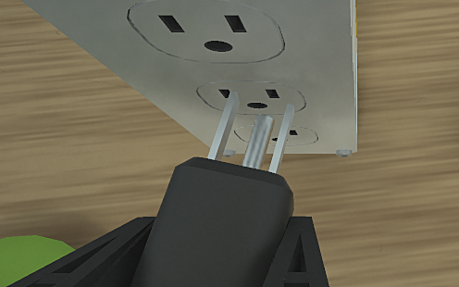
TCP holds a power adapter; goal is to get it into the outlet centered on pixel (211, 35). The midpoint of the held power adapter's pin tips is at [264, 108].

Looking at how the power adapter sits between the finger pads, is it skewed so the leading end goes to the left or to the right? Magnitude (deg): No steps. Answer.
right, 10°

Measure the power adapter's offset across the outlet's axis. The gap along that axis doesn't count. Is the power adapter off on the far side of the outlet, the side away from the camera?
Yes

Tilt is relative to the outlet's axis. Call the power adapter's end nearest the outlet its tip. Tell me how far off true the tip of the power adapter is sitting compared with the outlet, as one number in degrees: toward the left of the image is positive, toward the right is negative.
-11°

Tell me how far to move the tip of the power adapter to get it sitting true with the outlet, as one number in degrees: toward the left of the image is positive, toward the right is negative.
11°

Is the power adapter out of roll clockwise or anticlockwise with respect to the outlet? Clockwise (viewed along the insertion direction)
clockwise

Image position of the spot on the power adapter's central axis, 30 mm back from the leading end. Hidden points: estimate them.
[222, 249]

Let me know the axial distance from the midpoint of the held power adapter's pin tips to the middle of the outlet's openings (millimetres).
10 mm

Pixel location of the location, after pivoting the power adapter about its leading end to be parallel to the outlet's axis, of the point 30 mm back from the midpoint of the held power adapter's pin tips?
[250, 252]

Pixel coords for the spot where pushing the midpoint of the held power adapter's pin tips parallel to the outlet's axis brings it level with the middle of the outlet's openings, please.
[268, 68]
